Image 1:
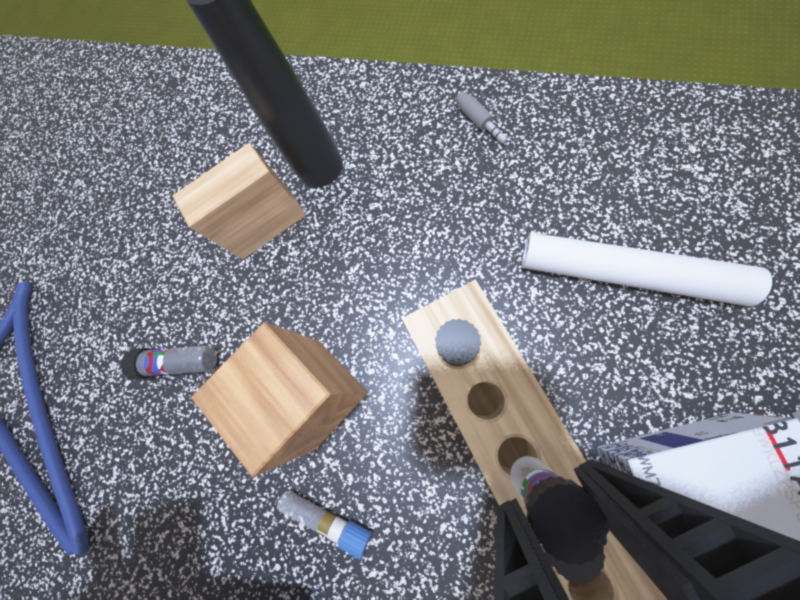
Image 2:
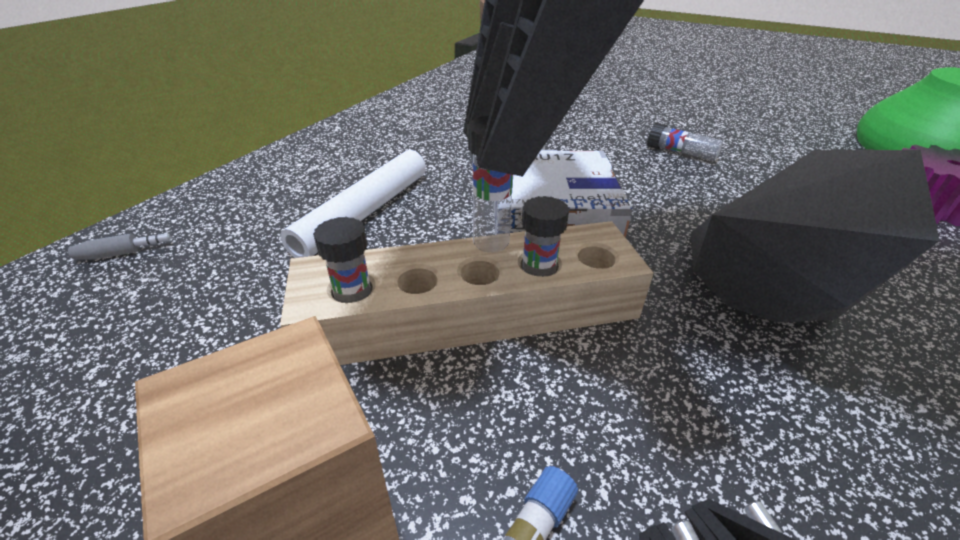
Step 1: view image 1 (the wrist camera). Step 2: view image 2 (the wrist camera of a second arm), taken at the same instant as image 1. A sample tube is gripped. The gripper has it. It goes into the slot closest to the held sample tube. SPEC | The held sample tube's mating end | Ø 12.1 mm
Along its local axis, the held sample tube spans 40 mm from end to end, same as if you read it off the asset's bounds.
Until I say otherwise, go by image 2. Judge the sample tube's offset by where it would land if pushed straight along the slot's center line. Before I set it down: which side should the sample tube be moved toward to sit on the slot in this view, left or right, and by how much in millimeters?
Left, 3.6 millimeters
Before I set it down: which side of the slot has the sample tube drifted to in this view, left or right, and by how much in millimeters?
Right, 3.6 millimeters
